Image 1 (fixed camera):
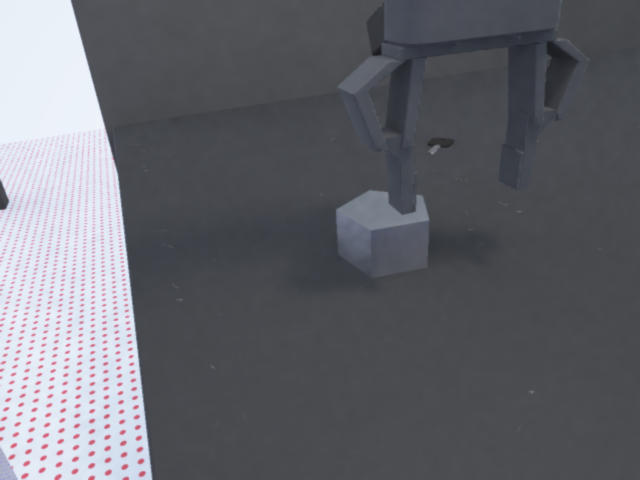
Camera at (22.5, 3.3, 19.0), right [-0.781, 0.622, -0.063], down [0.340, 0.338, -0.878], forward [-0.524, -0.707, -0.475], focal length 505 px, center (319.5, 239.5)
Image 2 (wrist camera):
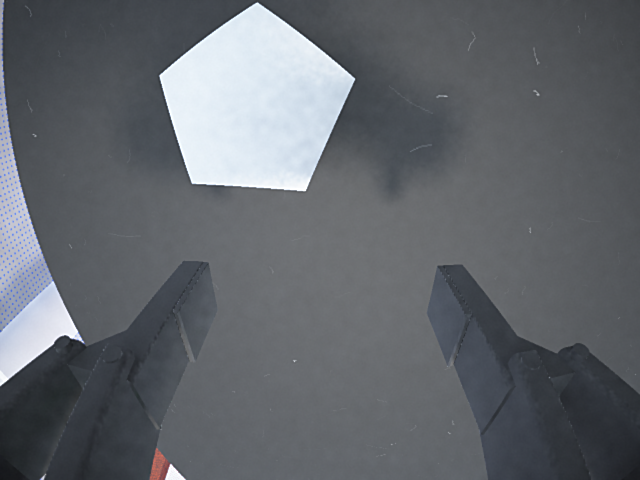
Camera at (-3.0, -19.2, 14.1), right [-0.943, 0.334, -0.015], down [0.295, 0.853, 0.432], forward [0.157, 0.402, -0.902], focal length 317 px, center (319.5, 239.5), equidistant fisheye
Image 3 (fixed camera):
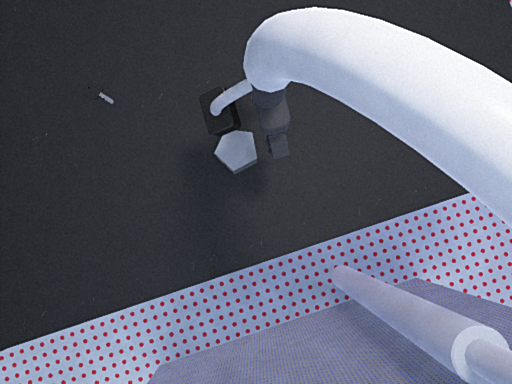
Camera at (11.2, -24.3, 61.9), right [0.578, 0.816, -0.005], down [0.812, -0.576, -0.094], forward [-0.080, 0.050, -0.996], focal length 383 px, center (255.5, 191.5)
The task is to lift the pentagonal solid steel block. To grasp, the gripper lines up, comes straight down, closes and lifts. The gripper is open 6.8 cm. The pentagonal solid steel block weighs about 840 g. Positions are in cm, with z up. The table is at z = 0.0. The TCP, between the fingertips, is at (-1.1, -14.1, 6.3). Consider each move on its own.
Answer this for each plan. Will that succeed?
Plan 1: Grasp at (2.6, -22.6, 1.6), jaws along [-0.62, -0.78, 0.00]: No.
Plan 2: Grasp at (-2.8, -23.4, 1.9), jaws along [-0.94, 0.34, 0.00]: No.
